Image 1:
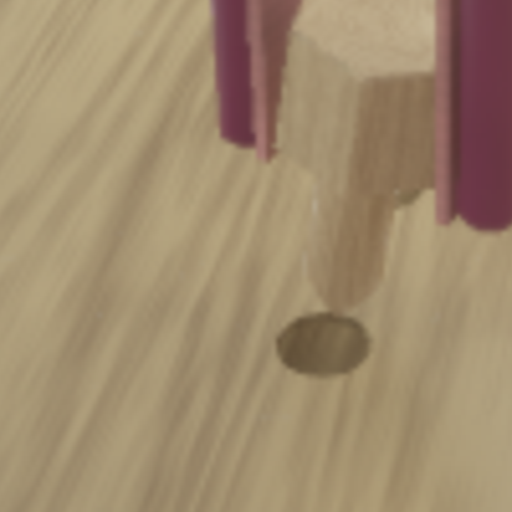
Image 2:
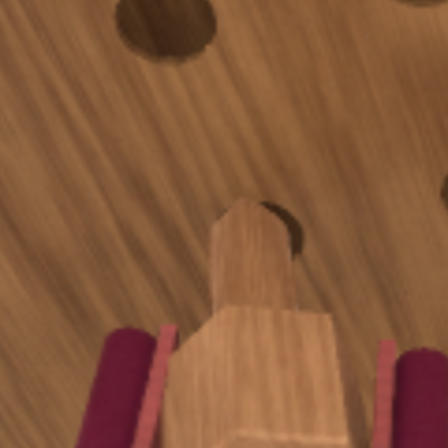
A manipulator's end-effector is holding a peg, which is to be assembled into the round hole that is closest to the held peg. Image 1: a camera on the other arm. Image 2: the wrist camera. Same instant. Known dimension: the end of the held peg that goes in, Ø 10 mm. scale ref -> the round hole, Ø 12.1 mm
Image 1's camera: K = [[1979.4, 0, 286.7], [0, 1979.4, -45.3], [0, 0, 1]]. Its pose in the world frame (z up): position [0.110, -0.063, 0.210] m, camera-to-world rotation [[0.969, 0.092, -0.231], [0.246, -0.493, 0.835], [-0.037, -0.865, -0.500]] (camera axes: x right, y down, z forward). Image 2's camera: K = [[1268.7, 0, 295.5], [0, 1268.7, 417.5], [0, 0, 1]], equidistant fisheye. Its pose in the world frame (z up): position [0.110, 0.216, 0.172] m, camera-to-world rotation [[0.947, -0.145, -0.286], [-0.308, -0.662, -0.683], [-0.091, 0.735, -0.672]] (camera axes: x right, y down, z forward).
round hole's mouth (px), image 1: (323, 344)
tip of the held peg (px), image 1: (337, 304)
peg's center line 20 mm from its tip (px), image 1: (357, 190)
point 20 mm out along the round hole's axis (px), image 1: (319, 216)
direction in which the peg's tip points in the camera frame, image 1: [-0.10, 0.80, 0.59]
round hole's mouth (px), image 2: (259, 237)
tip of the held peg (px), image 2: (245, 208)
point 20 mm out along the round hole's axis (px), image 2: (240, 342)
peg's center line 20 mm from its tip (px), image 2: (256, 317)
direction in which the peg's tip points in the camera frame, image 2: [-0.09, -0.75, 0.65]
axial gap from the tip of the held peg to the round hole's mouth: 2 mm
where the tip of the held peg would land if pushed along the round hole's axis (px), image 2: (247, 201)
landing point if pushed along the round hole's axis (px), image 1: (338, 313)
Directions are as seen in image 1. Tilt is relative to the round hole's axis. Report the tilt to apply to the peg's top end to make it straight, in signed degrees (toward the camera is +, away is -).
-7°
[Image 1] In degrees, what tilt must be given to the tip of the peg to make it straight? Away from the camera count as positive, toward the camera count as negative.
-7°
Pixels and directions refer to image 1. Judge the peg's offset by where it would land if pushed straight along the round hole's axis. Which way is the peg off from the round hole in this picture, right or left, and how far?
Right, 2 mm
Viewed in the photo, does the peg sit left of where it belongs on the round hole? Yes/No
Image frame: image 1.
No
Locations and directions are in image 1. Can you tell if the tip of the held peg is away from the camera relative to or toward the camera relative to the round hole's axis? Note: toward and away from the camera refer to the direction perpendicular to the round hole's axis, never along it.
away
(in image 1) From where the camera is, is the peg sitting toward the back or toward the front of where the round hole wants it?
back
